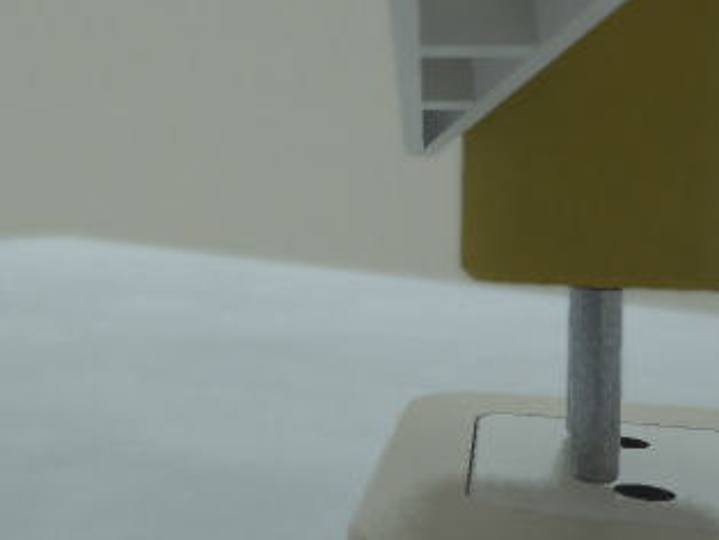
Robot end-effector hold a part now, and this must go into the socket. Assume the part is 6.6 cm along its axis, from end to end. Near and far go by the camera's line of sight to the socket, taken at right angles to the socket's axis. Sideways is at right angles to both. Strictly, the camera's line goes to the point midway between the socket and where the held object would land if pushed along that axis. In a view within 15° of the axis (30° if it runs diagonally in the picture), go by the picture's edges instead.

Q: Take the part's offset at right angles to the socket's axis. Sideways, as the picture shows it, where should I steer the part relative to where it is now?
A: Further right
